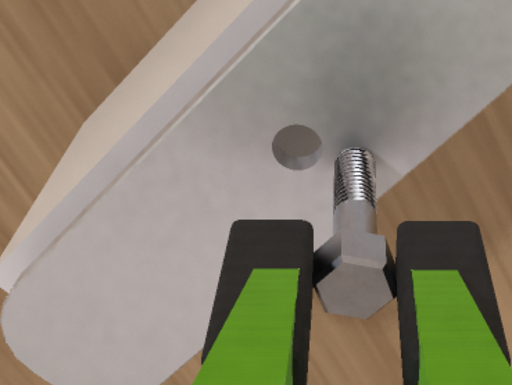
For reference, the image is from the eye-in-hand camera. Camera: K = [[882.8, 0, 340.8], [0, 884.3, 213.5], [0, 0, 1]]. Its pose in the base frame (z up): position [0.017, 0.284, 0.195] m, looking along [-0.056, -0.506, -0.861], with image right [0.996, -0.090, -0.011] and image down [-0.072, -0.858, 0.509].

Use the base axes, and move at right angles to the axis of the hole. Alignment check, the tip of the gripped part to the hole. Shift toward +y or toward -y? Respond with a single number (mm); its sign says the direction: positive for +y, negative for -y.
3.0
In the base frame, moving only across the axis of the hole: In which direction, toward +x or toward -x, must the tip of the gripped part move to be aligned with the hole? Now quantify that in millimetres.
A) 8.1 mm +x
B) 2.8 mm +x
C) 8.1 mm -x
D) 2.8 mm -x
C
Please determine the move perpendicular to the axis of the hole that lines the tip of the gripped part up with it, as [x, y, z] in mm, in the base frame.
[-8.1, 3.0, 0.0]
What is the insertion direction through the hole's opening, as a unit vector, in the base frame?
[0.00, 0.00, -1.00]
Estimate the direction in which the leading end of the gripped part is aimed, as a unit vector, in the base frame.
[0.01, 0.10, -0.99]
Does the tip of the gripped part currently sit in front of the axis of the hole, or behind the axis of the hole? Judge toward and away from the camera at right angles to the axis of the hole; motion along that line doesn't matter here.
Behind
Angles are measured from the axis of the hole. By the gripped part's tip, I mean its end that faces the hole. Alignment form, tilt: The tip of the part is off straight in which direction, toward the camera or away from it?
The tip is off straight by 5.9° toward the camera.
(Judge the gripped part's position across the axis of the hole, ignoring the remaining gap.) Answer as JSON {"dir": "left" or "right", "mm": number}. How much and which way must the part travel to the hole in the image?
{"dir": "left", "mm": 8.4}
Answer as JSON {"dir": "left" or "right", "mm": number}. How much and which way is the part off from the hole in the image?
{"dir": "right", "mm": 8.4}
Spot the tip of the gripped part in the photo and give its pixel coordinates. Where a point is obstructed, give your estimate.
(354, 163)
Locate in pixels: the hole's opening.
(297, 147)
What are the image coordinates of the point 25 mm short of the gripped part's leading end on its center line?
(354, 276)
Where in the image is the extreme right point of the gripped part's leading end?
(374, 164)
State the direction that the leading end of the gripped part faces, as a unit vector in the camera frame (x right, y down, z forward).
[0.01, -0.59, 0.80]
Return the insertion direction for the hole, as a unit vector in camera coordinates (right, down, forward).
[0.01, -0.51, 0.86]
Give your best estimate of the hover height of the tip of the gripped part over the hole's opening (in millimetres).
0.4 mm
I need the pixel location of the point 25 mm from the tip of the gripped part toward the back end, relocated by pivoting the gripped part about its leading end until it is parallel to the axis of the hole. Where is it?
(355, 259)
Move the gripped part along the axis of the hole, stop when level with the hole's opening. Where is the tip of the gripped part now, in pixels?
(354, 162)
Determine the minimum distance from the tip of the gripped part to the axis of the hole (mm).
8.6 mm
